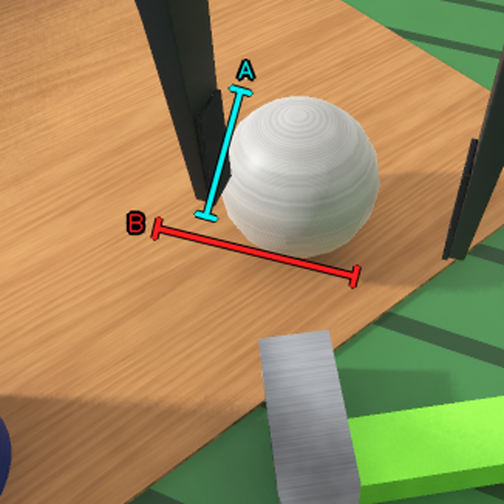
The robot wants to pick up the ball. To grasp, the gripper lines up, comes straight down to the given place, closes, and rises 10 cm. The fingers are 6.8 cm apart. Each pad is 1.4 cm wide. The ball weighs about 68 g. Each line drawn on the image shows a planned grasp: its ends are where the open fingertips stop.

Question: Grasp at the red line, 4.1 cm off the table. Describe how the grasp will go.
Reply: The fingers miss it, and close on air.
